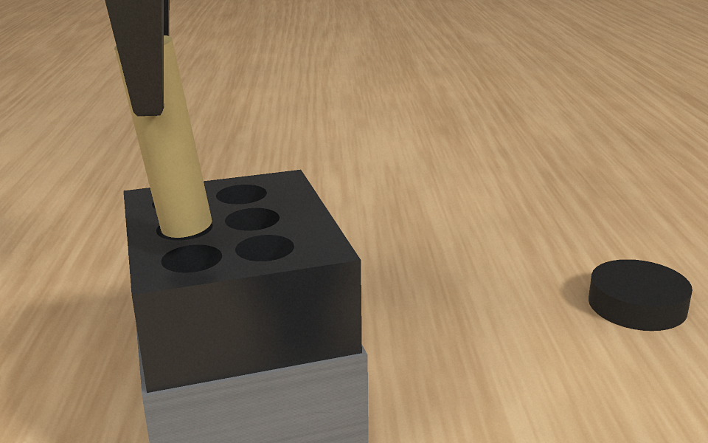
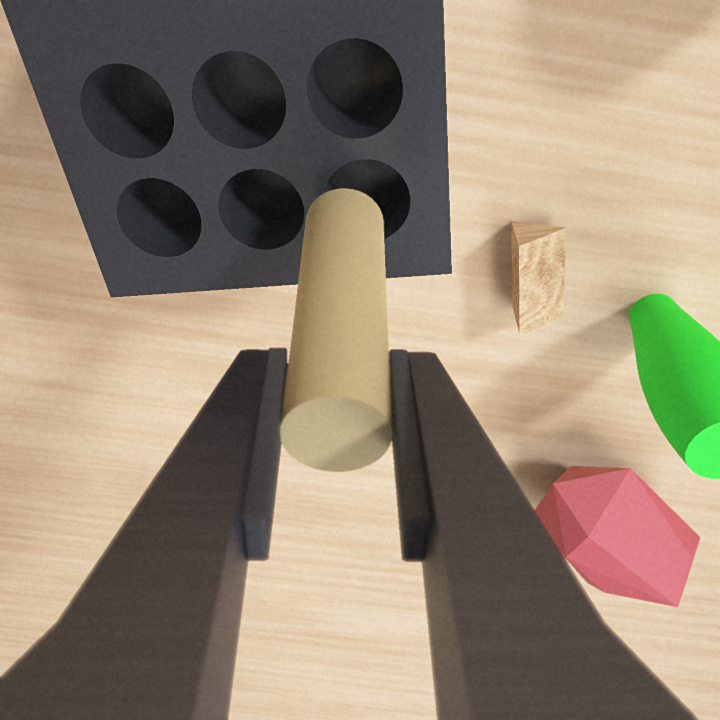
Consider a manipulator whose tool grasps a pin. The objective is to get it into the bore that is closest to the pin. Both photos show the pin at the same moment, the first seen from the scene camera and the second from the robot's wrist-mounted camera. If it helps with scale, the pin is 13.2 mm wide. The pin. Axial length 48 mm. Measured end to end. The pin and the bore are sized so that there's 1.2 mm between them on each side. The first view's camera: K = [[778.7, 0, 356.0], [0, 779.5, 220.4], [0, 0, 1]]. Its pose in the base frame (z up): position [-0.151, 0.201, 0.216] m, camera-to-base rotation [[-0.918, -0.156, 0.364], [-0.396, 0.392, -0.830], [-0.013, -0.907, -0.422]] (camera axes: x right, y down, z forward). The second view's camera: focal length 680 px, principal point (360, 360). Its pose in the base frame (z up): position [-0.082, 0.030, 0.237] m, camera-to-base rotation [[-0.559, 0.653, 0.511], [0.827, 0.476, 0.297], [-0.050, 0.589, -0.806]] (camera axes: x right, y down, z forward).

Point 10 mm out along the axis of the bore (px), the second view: (364, 226)
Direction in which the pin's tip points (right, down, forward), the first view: [0.10, 0.87, 0.48]
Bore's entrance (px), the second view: (366, 202)
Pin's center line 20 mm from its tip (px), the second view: (341, 294)
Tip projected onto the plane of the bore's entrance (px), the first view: (189, 252)
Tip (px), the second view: (344, 223)
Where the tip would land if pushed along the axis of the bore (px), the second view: (347, 204)
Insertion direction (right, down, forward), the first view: [0.01, 0.91, 0.42]
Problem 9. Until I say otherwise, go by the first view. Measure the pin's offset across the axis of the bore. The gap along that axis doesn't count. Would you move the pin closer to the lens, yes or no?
Yes
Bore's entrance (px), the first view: (191, 258)
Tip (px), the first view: (186, 224)
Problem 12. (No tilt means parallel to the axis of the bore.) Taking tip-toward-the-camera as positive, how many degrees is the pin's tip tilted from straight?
-2 degrees
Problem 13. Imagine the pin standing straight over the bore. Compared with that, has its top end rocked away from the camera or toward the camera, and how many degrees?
Toward the camera, 2 degrees.
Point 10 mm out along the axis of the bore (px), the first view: (187, 223)
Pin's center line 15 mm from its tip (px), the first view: (174, 172)
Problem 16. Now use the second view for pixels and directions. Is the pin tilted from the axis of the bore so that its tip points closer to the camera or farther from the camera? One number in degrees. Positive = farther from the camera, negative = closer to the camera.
-5
